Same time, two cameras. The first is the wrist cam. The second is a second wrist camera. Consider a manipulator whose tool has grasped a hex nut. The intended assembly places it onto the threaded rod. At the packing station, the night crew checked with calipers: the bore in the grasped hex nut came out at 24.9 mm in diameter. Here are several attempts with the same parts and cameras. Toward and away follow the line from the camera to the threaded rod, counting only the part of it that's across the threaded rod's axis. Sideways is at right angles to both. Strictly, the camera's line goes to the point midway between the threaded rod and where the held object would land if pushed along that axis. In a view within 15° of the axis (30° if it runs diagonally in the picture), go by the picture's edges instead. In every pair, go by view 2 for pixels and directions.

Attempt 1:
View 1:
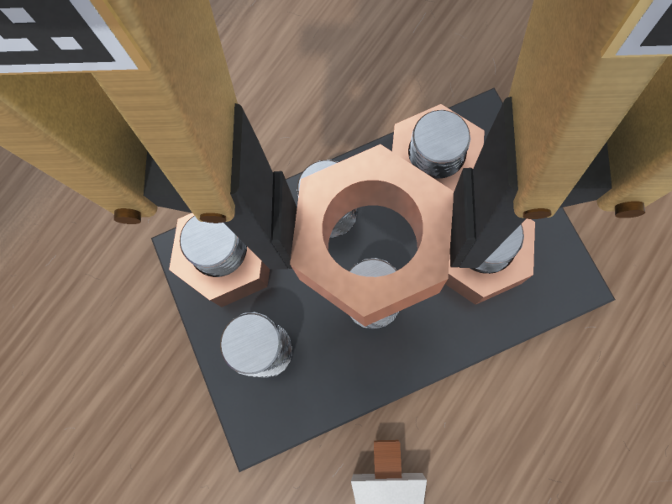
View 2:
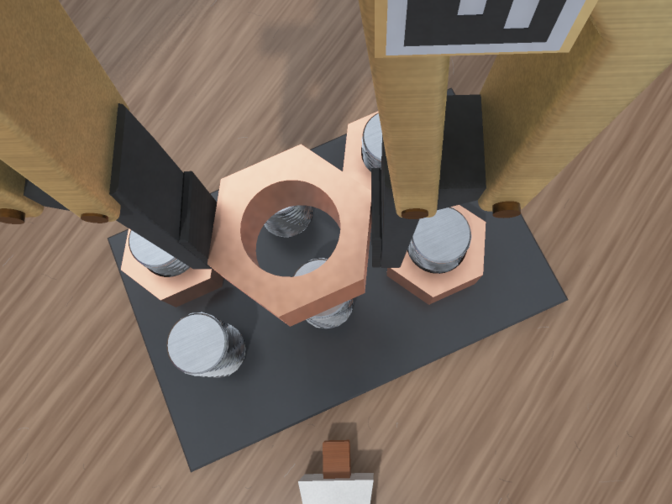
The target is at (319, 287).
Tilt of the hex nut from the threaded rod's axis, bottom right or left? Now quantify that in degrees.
0 degrees
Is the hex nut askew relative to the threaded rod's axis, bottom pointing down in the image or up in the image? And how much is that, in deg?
0 degrees
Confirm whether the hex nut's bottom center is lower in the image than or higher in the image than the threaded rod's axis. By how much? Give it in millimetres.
0.0 mm
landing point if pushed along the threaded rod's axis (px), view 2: (319, 287)

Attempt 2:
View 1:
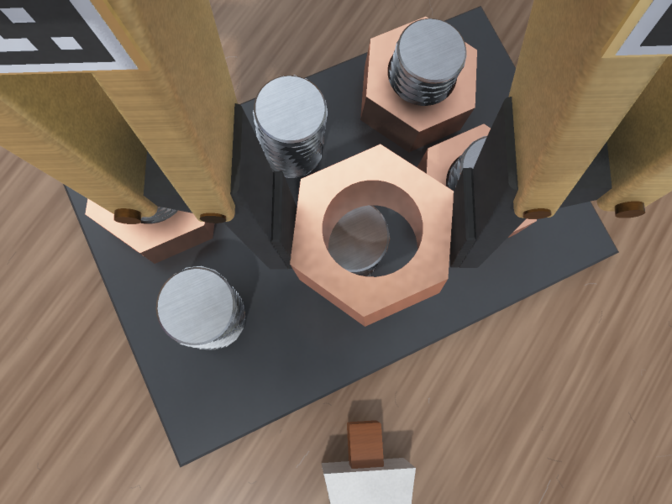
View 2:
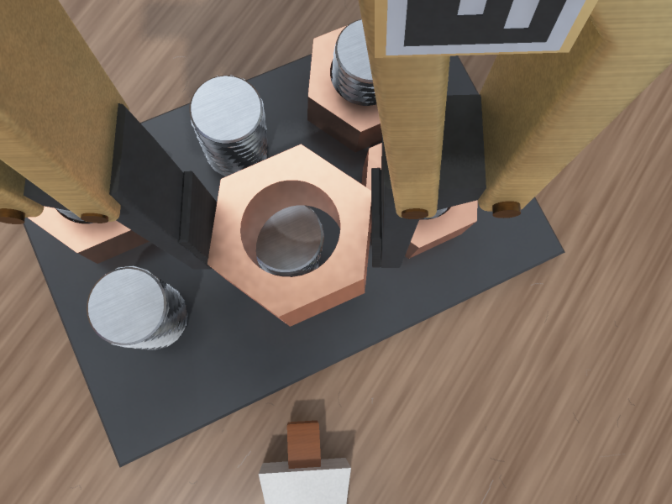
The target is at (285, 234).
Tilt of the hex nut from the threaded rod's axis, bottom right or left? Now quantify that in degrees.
right, 7 degrees
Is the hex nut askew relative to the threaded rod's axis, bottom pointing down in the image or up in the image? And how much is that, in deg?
down, 2 degrees
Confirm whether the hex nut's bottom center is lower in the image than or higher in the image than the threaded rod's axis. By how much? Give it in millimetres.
lower, 6.9 mm
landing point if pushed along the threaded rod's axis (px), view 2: (299, 257)

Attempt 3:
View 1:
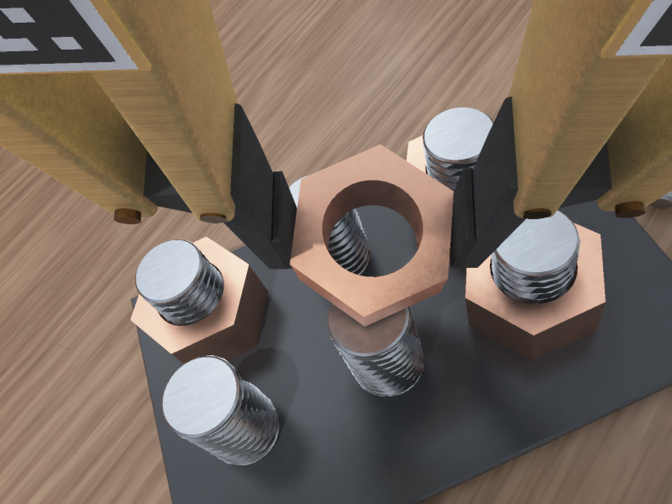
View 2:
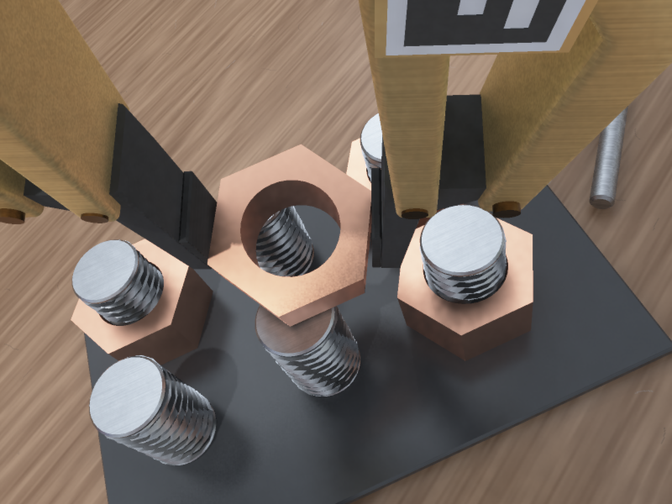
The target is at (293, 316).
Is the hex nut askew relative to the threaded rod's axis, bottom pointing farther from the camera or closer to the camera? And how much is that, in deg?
farther, 20 degrees
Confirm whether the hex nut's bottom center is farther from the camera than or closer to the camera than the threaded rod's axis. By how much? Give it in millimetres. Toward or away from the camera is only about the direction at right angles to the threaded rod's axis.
farther, 13.4 mm
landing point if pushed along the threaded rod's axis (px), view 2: (307, 260)
